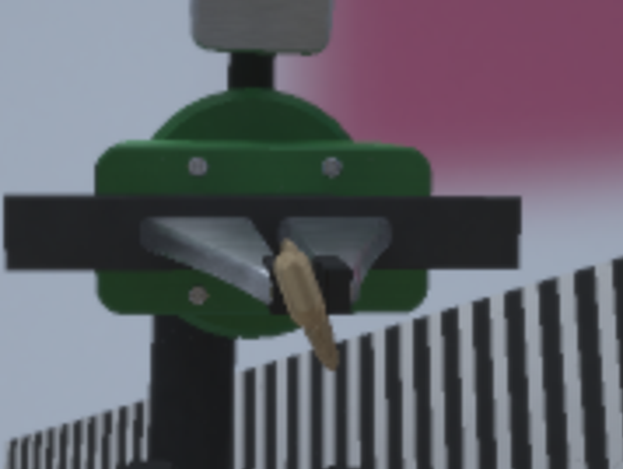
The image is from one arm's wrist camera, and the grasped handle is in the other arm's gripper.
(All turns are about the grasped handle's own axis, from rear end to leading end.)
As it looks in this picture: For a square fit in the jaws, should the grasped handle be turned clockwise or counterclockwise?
clockwise
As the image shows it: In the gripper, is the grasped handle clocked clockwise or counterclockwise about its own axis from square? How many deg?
counterclockwise, 20°
